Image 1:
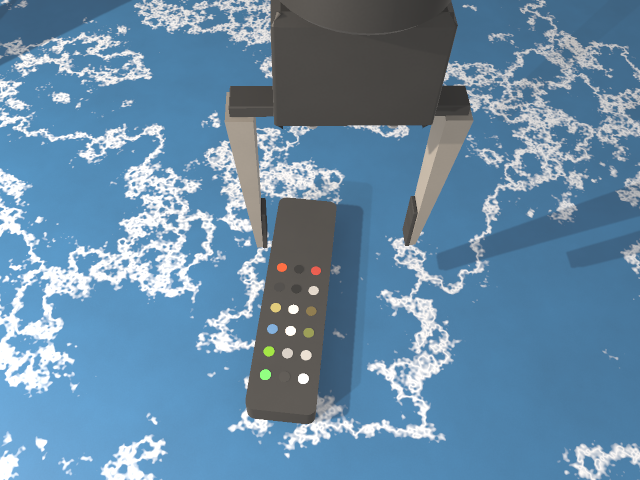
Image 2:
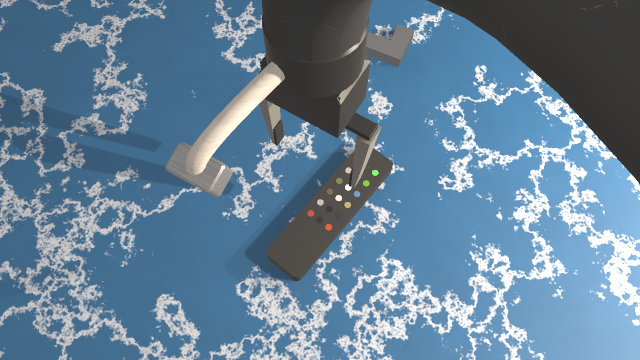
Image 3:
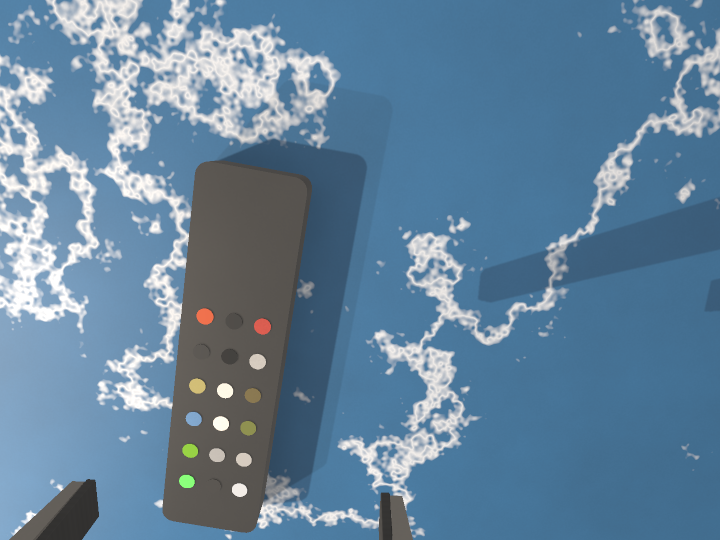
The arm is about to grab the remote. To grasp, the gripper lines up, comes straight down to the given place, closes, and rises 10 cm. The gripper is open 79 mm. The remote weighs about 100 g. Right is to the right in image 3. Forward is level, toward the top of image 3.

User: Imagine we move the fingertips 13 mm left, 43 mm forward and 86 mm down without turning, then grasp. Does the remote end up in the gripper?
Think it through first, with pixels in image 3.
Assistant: Open fingertips: (162, 273) and (346, 281)
Their height above the table: 6 mm
Way in: clear.
The fingers overlap it by 11 mm from their tips.
Width at the pads: 45 mm
Once gripped, the pads press on it about 10° from head-on.
Weight: about 100 g
Center of mass: (233, 356), 36 mm horizontally from the middle of where it's gripped
The pads can hold that.
Answer: Yes

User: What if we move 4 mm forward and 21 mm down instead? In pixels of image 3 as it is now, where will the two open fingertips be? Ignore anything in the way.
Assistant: (131, 441) and (378, 452)
